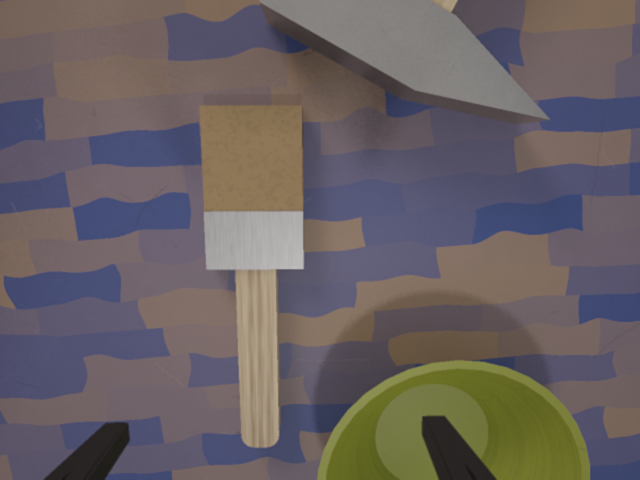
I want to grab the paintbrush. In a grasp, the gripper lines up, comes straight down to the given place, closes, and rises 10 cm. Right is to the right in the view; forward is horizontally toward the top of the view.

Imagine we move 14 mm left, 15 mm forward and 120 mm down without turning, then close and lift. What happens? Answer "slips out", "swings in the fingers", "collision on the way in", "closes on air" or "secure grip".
secure grip

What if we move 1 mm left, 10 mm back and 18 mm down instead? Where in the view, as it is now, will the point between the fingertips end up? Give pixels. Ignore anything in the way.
(279, 423)

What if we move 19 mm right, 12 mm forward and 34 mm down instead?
(351, 323)

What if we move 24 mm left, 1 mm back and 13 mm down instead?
(183, 403)

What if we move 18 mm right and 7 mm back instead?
(357, 455)

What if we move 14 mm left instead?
(213, 428)

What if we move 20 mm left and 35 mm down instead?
(216, 361)

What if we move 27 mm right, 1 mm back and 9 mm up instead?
(405, 456)

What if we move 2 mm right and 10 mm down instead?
(286, 403)
